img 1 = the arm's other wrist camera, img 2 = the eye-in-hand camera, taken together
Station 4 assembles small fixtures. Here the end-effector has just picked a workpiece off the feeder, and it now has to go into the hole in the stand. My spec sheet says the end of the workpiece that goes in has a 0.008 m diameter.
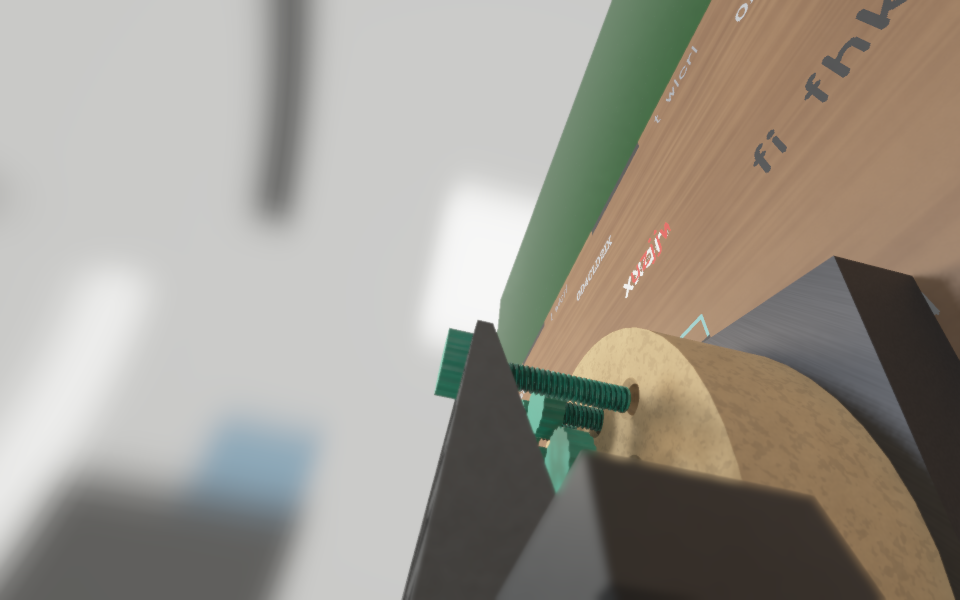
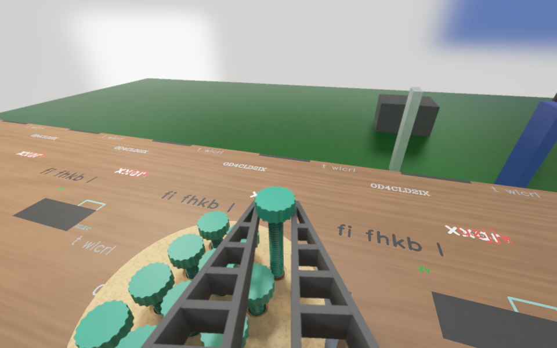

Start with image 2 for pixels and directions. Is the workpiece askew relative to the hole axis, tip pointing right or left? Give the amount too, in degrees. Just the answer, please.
0°
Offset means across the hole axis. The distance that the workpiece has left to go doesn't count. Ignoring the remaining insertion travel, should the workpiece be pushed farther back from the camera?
Yes.
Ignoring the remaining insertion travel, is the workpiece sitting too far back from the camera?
No.
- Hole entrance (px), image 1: (628, 398)
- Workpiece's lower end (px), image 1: (624, 400)
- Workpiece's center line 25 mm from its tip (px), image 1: (542, 382)
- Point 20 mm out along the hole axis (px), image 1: (563, 384)
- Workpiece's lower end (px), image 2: (276, 271)
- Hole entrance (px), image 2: (277, 271)
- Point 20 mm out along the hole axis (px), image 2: (276, 248)
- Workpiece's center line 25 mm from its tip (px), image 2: (276, 242)
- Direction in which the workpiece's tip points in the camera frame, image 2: [0.01, 0.85, 0.53]
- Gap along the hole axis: 1 mm
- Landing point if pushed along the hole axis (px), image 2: (276, 273)
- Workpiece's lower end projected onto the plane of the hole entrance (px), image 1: (629, 401)
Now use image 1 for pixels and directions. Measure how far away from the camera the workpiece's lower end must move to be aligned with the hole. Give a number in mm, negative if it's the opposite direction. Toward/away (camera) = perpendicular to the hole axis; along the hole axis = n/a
1
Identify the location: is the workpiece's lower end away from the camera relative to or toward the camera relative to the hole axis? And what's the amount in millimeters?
1 mm toward
